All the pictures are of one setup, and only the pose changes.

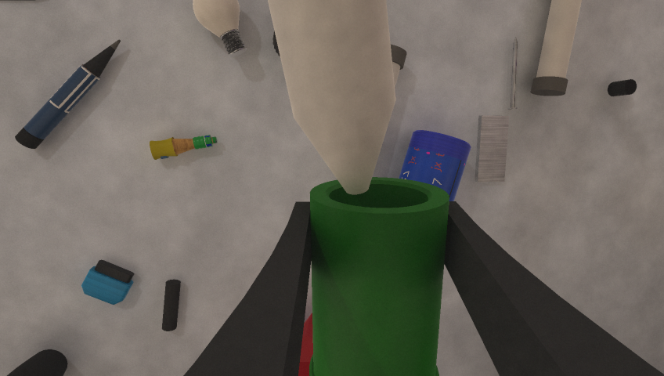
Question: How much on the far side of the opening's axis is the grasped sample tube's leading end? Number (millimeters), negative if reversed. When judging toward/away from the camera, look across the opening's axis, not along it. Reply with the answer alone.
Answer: -7.9
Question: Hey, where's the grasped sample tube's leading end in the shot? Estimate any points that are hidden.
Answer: (357, 189)

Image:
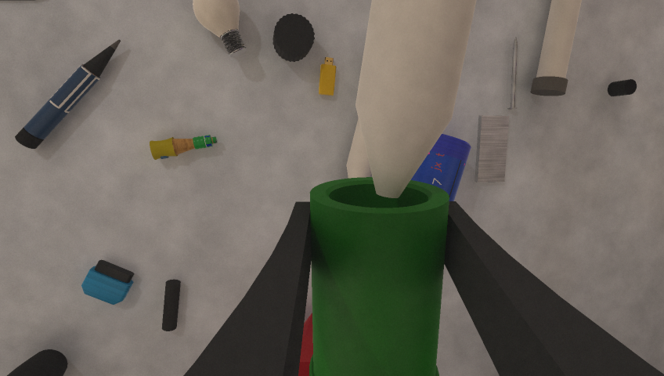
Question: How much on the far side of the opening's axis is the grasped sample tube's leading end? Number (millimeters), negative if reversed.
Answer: -5.8
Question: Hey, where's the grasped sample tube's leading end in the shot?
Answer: (387, 195)

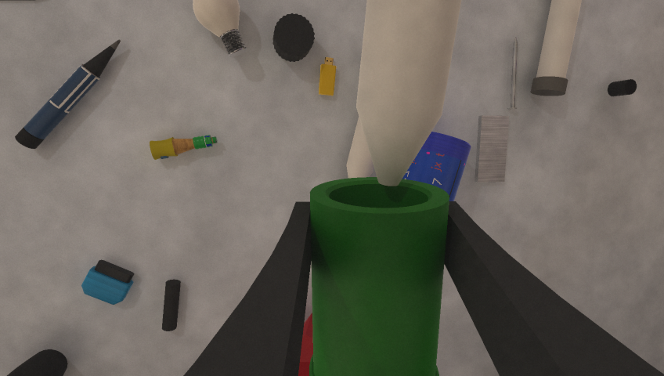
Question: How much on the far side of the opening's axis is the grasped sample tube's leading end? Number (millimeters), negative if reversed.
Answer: +10.0
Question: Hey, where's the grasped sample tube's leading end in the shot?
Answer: (388, 183)

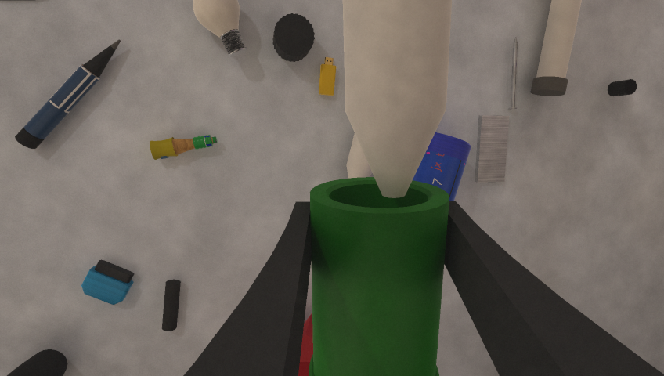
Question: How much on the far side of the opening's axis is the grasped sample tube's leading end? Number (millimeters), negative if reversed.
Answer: -6.4
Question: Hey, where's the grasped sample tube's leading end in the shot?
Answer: (393, 194)

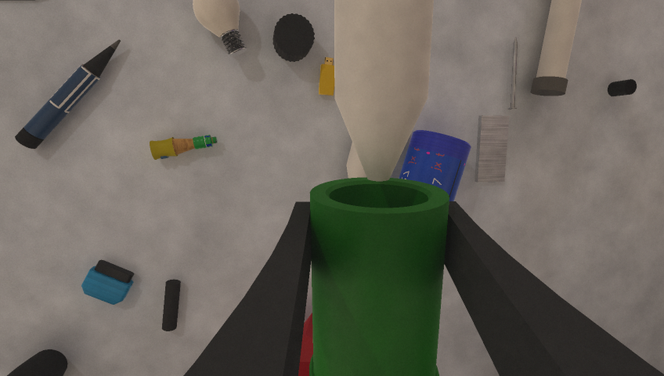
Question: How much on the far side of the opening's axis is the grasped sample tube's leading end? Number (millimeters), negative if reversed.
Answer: 0.0
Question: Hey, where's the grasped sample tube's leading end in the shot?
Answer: (378, 178)

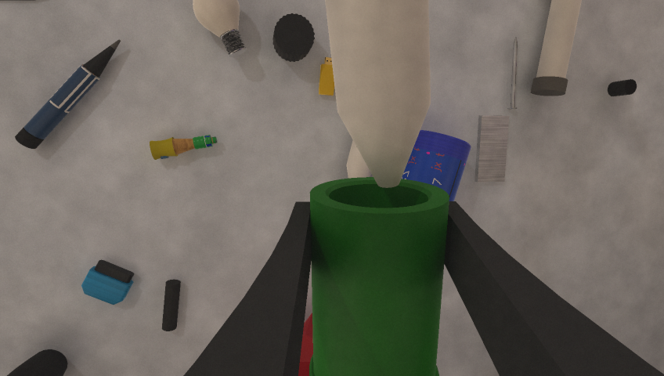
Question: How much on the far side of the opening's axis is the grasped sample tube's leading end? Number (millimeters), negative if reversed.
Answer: +2.3
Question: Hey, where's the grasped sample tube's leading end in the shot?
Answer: (388, 183)

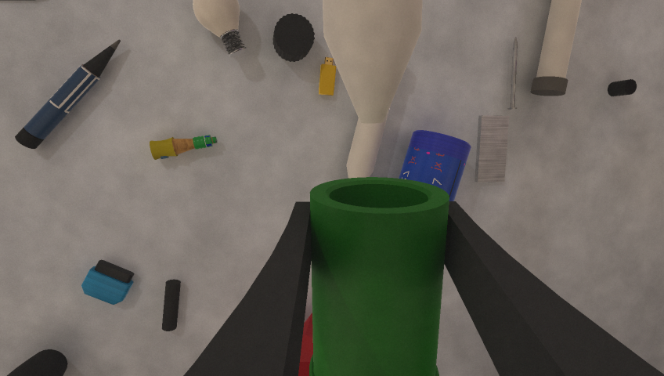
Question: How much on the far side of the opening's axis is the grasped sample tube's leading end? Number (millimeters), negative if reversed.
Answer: -0.6
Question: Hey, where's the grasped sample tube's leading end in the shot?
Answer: (371, 122)
